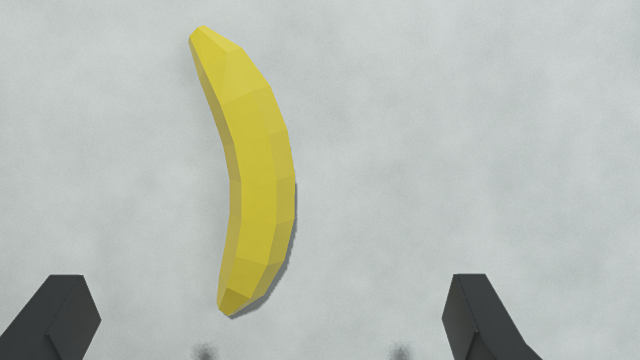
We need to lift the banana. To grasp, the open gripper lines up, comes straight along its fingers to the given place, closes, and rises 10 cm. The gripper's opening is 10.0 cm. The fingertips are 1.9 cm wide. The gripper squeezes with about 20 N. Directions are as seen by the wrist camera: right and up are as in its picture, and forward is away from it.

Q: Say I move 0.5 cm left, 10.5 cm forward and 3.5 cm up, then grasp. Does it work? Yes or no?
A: Yes

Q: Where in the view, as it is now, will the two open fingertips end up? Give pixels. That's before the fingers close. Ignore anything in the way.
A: [190, 176] and [379, 176]
